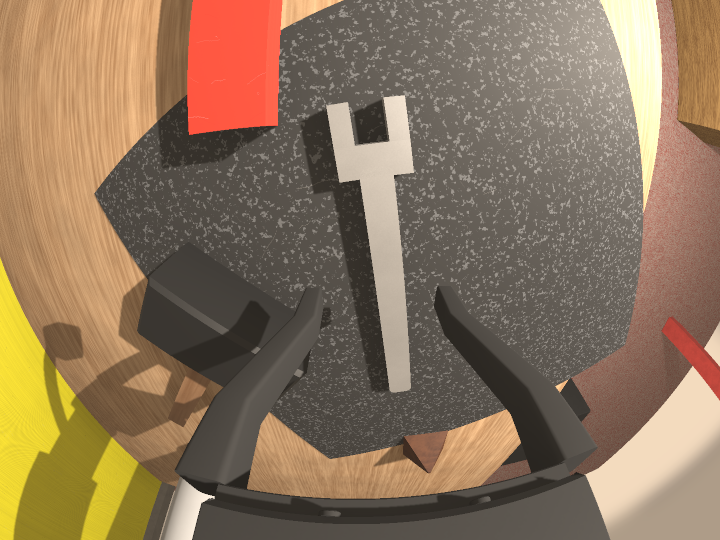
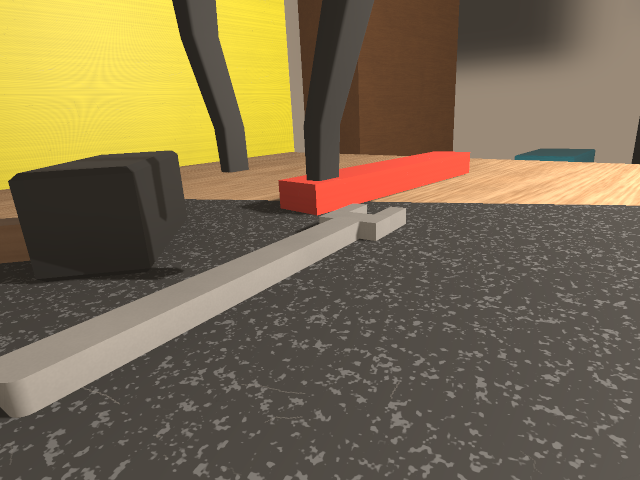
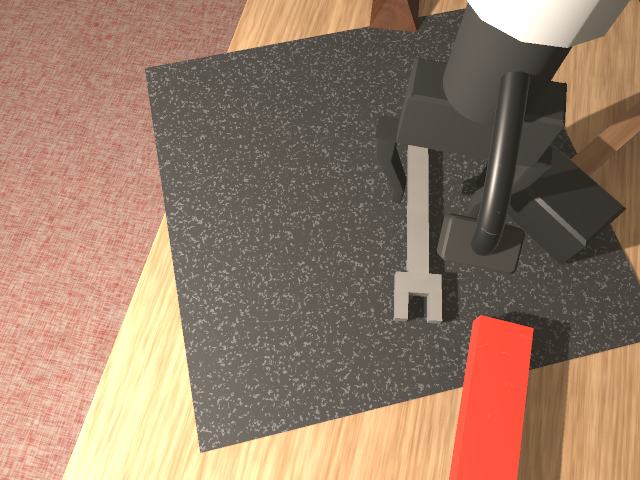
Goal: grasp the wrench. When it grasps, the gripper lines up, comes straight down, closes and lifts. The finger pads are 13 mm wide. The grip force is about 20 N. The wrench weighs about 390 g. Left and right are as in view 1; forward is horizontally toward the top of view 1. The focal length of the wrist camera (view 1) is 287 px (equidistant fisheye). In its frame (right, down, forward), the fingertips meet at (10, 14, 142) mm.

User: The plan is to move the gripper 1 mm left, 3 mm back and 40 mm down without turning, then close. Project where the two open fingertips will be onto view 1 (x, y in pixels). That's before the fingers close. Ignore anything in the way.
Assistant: (327, 266) and (418, 265)

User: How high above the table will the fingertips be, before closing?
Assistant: 6 mm

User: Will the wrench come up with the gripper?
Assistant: Yes
